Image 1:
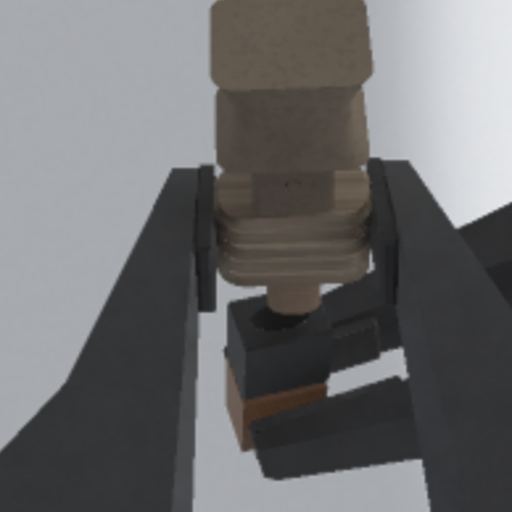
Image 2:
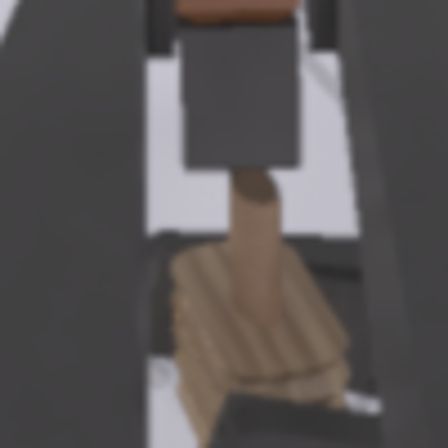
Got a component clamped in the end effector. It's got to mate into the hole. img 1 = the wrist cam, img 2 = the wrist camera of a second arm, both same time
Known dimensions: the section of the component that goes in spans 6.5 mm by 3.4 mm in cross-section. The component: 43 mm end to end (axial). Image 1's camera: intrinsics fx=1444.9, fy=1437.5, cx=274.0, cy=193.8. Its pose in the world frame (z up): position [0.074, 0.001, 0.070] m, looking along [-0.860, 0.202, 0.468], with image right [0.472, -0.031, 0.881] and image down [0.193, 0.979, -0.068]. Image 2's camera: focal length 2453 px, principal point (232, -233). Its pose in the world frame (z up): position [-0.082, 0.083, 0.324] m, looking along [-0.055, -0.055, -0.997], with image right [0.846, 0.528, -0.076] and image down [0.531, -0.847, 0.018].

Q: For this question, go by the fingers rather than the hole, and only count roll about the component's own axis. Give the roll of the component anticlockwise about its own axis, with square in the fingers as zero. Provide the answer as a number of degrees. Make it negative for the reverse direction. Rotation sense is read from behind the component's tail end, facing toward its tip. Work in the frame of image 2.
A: 0
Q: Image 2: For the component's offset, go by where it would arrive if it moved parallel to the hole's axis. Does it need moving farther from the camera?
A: Yes.
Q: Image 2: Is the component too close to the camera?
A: Yes.
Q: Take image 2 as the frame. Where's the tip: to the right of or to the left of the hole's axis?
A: Right
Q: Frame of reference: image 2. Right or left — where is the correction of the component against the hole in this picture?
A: Left
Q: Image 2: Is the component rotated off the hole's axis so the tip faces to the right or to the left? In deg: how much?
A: 0 degrees
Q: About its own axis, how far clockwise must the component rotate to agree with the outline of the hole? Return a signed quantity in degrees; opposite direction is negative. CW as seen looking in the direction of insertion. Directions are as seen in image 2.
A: -15
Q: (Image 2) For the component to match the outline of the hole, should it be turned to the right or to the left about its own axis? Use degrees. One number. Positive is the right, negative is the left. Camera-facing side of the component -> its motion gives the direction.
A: -15
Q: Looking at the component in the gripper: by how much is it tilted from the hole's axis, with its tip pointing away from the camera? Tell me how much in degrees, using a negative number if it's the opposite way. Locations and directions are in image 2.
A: -3
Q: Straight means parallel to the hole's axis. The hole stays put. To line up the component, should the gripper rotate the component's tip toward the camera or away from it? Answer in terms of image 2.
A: Rotate the tip 3° away from the camera.
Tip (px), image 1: (294, 303)
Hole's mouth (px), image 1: (280, 315)
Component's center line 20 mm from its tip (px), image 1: (292, 195)
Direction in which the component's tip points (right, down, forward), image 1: [0.02, 0.67, 0.74]
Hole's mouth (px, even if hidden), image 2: (240, 138)
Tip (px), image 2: (254, 183)
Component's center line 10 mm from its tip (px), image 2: (257, 308)
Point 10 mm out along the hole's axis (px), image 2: (244, 267)
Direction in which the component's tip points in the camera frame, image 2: [-0.02, -0.94, -0.34]
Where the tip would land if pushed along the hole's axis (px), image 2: (253, 146)
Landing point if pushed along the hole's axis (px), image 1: (293, 318)
